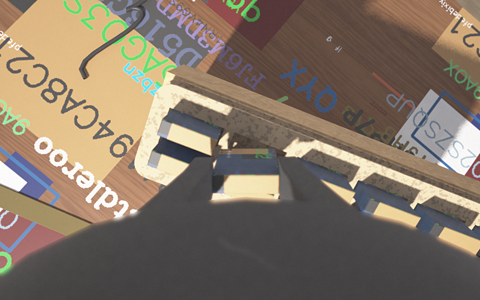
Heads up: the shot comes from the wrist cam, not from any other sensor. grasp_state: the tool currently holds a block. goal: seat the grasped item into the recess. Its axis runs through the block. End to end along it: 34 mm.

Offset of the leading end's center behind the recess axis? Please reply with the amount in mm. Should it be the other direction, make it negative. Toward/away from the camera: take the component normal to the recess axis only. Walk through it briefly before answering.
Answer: Leading end at (247, 156), recess at (257, 151)
Gap along the axis ≈ 7.8 mm
Pushed straight in, it lands at (248, 151)
Its miss has a component of 0.2 px toward the viewer
Scale that way ≈ 1.91 px/mm
Offset = 0.2 / 1.91 = 0.1 mm
Final answer: -0.1
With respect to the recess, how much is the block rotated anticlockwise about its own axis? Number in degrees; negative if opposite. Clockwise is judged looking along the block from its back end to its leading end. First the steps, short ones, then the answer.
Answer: Across its leading end, its midline runs from (220, 156) to (275, 156)
Matched to the recess, that would run from (222, 146) to (273, 166)
So it's rolled about 22° anticlockwise
Final answer: 22
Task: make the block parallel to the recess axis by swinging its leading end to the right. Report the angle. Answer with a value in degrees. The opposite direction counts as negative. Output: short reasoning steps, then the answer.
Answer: Leading end at (247, 156)
30 mm back along its center line: (245, 180)
If it were straight, that would be at (246, 180)
The difference has a component of 1.1 px to the left
At about 2.52 px/mm, that's 1.1 / 2.52 = 0.4 mm
Its back end leans asin(0.4 / 30) = 1° that way, so its leading end points to the right
Final answer: -1
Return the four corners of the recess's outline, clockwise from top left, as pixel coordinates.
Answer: (234, 132), (287, 152), (279, 170), (227, 150)
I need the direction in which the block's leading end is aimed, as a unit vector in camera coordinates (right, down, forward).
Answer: [0.05, -0.30, 0.95]
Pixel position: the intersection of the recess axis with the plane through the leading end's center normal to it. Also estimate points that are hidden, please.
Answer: (257, 156)
